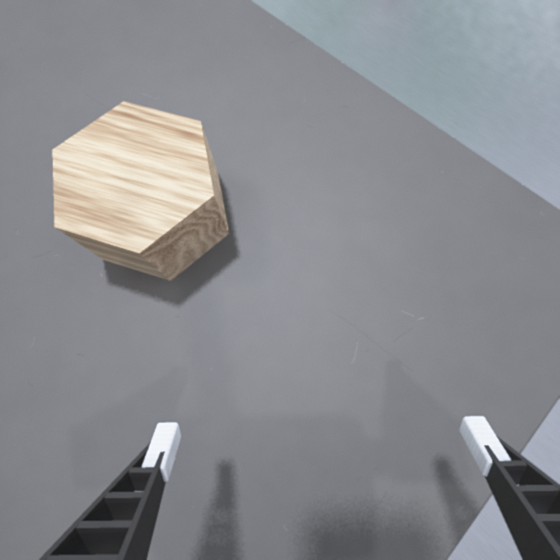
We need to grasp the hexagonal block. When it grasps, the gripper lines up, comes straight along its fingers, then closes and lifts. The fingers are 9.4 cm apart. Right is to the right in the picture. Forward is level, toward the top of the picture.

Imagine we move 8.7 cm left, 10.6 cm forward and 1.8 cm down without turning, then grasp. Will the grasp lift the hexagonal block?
Yes.

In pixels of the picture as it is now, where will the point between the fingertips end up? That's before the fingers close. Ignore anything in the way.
(126, 182)

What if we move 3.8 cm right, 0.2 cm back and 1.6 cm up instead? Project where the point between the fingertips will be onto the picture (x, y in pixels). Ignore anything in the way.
(456, 440)

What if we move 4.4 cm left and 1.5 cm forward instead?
(193, 381)

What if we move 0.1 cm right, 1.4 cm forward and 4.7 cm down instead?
(312, 384)

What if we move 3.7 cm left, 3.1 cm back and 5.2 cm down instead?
(231, 487)

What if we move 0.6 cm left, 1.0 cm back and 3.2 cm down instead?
(300, 443)

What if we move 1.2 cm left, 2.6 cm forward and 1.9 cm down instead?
(283, 352)

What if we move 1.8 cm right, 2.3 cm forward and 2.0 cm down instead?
(357, 359)
